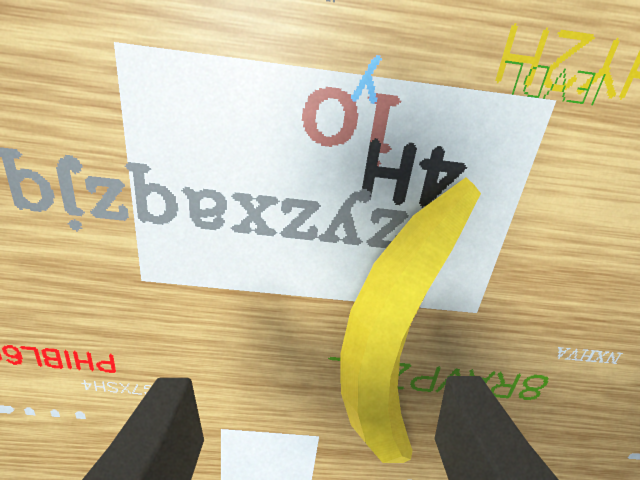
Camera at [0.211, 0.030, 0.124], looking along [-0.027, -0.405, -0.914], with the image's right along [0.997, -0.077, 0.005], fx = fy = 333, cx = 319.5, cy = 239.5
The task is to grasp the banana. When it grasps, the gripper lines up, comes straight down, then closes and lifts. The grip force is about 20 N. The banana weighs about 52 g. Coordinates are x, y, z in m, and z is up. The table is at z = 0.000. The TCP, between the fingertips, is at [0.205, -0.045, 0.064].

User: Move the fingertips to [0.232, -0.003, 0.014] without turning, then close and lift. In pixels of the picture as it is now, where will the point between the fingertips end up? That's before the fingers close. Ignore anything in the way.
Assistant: [387, 190]

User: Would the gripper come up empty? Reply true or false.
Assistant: true
